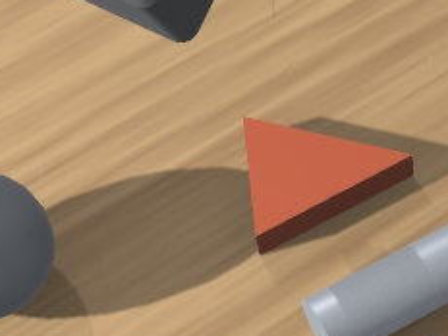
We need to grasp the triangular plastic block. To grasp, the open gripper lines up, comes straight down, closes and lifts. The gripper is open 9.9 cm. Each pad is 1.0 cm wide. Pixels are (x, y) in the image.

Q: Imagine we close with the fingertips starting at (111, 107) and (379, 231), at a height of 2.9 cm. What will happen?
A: The fingers miss it, and close on air.
